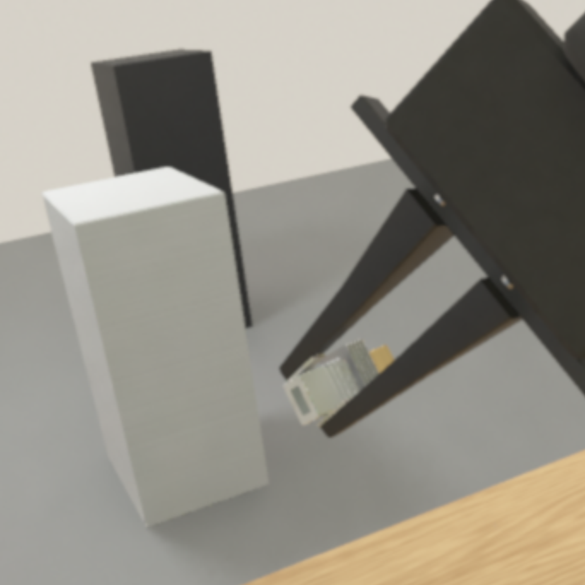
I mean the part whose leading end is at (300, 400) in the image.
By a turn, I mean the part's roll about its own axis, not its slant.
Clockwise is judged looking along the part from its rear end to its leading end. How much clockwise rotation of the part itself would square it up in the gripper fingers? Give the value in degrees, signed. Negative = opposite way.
+13
